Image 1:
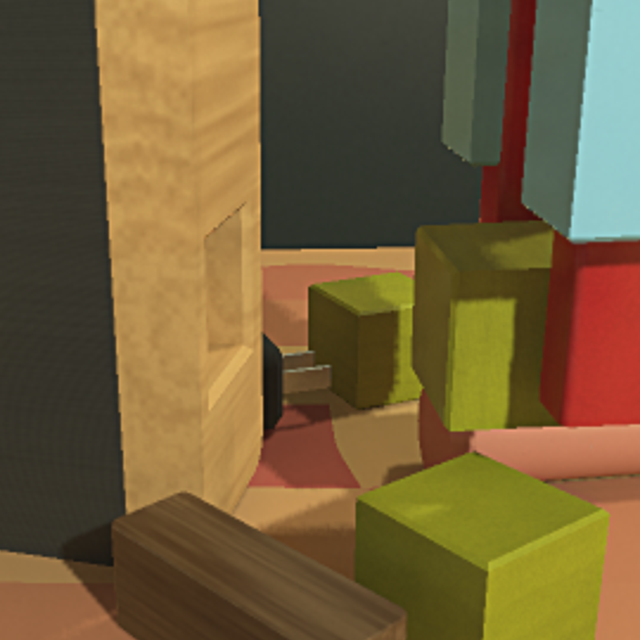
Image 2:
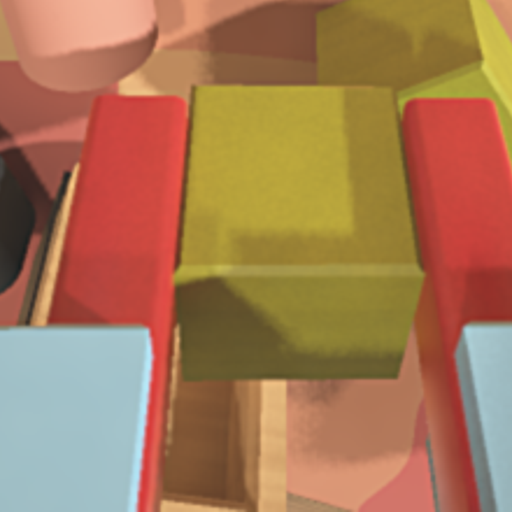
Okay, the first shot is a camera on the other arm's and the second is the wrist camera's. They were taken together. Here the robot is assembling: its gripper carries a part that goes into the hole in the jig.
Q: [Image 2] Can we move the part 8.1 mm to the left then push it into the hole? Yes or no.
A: No. Tilt the part's tail end 19° to the right, pivoting on its leading end. Then make that move, and push it straight in.
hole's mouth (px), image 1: [231, 299]
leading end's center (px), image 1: [429, 324]
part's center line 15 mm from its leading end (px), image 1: [504, 321]
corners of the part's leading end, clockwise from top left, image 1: [415, 231], [452, 275], [444, 425], [410, 365]
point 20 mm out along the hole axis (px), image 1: [321, 305]
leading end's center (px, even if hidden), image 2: [288, 283]
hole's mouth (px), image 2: [169, 389]
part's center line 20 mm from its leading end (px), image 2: [293, 211]
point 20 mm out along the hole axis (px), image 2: [199, 340]
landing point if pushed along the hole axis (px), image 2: [209, 396]
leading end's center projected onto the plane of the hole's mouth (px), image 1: [221, 310]
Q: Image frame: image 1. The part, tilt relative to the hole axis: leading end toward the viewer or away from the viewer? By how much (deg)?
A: 17° toward
